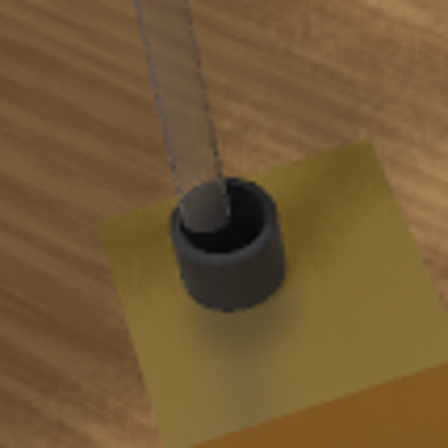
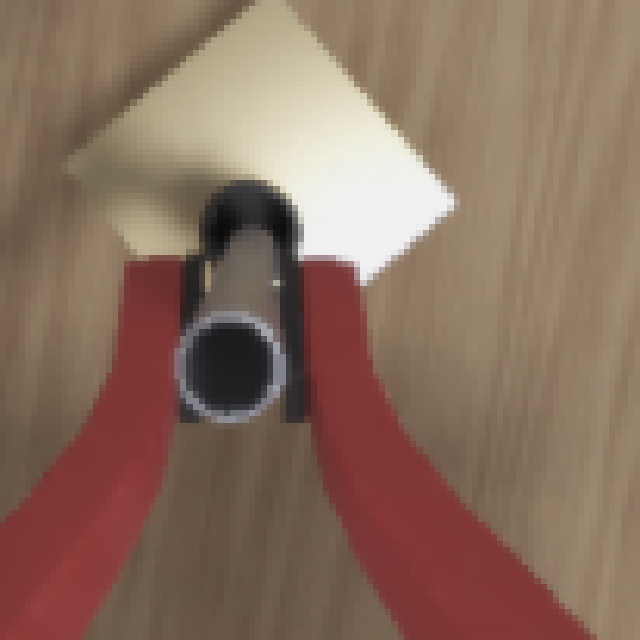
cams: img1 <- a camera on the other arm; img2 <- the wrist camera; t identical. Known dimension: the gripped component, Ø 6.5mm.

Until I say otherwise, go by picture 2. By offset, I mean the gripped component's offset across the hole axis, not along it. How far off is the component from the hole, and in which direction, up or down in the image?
2.4 mm down

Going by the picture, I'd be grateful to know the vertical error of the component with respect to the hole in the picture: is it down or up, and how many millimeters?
Down, 2.4 mm
